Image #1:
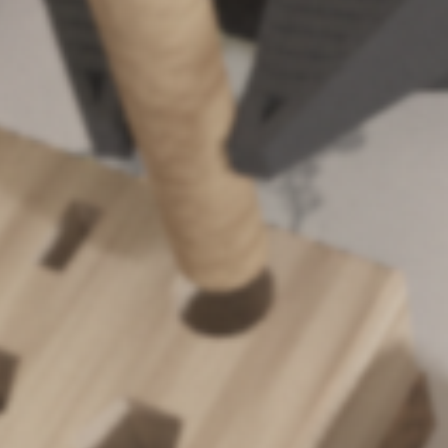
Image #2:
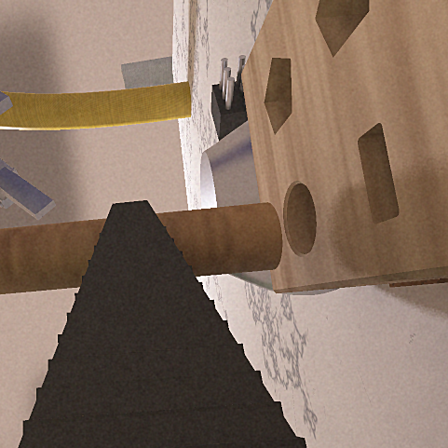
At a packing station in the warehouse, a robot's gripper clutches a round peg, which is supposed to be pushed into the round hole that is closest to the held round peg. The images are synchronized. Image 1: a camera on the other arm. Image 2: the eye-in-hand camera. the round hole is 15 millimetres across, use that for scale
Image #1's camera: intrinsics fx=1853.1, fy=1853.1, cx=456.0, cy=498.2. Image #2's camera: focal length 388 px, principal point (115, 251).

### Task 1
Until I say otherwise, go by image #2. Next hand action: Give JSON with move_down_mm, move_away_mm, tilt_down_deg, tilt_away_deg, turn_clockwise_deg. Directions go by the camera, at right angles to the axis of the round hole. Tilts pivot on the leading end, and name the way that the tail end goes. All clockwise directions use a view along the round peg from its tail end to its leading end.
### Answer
{"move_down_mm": -3.0, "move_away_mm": 1.3, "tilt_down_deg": 0, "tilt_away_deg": 0, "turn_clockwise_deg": 0}
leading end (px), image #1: (221, 250)
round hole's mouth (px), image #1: (223, 294)
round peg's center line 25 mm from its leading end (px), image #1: (191, 142)
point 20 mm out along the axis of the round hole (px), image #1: (200, 213)
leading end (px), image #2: (269, 236)
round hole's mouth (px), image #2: (298, 219)
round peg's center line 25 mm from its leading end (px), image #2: (150, 247)
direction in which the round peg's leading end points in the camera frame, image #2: [0.99, -0.09, -0.05]
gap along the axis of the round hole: 7 mm
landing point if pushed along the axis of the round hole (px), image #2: (302, 233)
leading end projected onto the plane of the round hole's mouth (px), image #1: (229, 276)
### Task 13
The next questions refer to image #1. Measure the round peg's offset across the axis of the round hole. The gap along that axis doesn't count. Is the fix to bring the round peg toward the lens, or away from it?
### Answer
Toward the lens, 3 mm.
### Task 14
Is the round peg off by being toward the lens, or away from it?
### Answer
Away from the lens, 3 mm.
